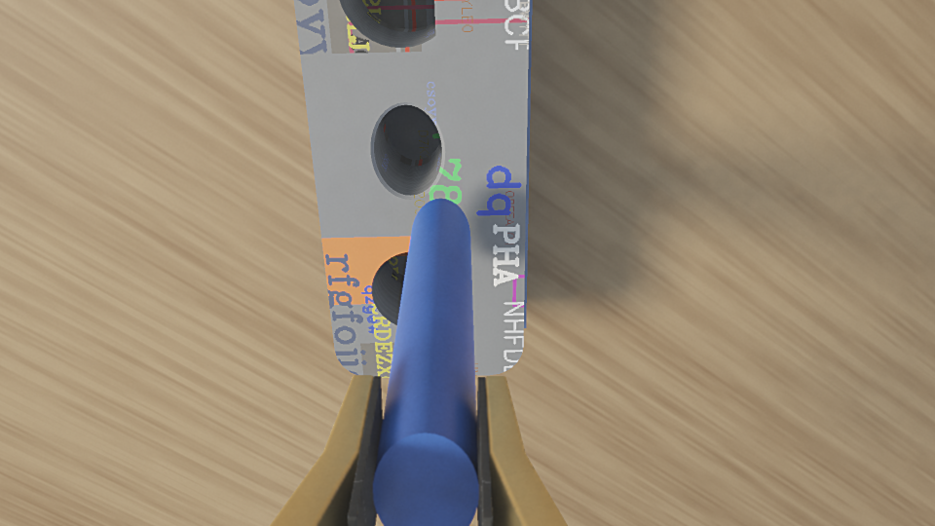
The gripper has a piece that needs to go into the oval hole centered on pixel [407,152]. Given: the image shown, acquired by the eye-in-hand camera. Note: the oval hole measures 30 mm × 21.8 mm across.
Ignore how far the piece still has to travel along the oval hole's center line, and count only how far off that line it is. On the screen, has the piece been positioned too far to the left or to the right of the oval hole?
It has been positioned too far to the right.
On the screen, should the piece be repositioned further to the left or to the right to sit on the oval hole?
It should be repositioned further to the left.
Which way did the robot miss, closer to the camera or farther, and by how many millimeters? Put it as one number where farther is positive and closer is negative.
+20 mm
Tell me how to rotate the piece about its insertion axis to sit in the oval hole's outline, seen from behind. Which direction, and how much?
Counterclockwise, 2 degrees
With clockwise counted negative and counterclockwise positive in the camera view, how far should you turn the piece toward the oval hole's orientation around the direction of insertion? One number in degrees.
+2°
